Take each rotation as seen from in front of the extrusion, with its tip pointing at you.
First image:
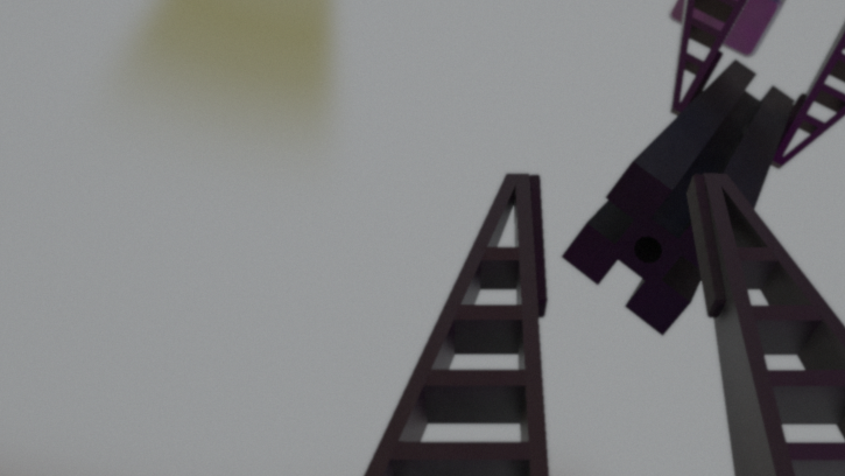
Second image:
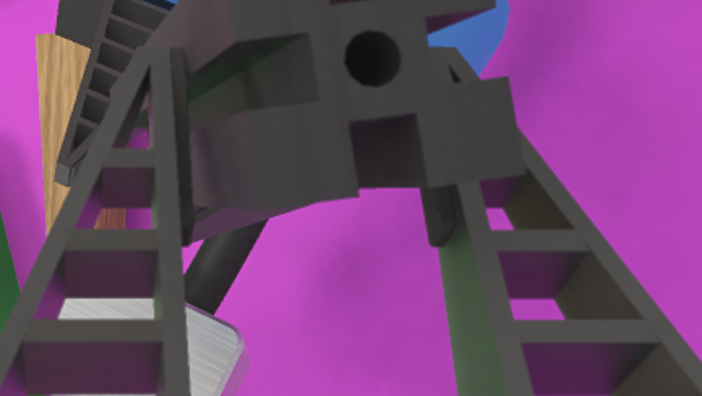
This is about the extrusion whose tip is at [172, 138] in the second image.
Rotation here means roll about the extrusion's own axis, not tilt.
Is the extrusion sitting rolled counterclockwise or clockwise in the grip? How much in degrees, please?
Clockwise, 8°

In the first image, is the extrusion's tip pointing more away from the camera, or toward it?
Toward

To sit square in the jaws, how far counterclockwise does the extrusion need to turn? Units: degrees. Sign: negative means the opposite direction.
8
